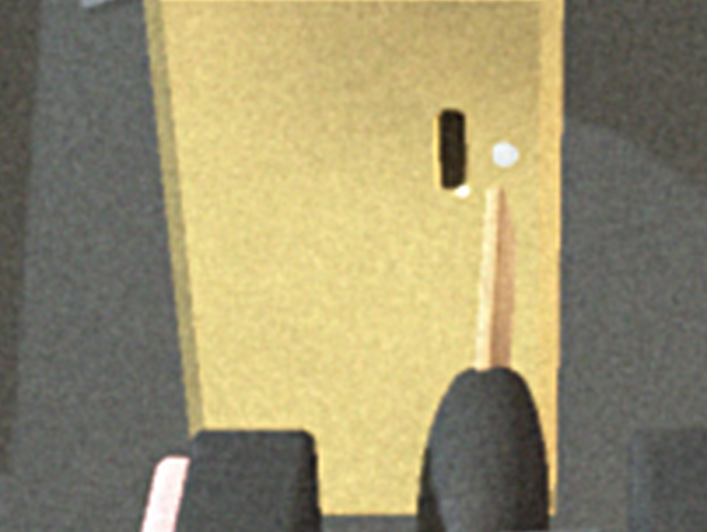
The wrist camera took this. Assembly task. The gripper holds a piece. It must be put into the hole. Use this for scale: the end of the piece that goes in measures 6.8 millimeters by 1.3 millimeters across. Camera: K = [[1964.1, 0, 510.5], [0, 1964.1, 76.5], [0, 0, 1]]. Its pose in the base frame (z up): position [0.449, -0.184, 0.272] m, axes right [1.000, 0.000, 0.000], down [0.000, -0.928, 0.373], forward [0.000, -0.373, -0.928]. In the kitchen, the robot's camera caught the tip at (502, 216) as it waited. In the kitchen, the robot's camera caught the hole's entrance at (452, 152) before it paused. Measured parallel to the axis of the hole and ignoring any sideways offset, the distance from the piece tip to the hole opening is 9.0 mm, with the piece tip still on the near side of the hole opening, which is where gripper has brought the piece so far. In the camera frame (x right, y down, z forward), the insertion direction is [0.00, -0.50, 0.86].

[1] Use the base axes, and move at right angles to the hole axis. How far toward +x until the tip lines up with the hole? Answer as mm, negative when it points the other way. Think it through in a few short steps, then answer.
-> Move to the right ≈ -4.1 mm, along [1.00, -0.03, 0.00]
Move away from the viewer ≈ 0.1 mm, along [-0.03, -0.99, -0.15]
x: -4.1 × 1.0 + 0.1 × -0.03 = -4.1 mm
Final answer: -4.1
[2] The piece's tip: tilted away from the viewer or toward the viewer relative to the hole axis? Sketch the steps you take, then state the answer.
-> Tip at (502, 216)
20 mm back along its center line: (489, 427)
If it were straight, that would be at (501, 383)
The difference has a component of 48.1 px away from the viewer
At about 11.43 px/mm, that's 48.1 / 11.43 = 4.2 mm
Its rear end leans asin(4.2 / 20) = 12° that way, so its tip points toward the viewer
Final answer: Toward
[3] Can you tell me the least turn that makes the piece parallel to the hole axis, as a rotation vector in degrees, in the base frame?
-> [-12, 2, 0]
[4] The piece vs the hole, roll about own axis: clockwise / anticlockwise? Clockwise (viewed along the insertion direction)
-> Anticlockwise
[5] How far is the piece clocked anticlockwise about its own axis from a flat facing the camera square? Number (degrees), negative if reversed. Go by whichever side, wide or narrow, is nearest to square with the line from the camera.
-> 12
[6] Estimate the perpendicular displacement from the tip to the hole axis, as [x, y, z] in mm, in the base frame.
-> [-4.1, 0.0, 0.0]
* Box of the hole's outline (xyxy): [437, 111, 466, 192]
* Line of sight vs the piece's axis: 47°
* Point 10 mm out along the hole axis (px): (448, 223)
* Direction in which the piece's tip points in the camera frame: [0.04, -0.67, 0.74]
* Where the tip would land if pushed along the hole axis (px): (503, 152)
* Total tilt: 12°
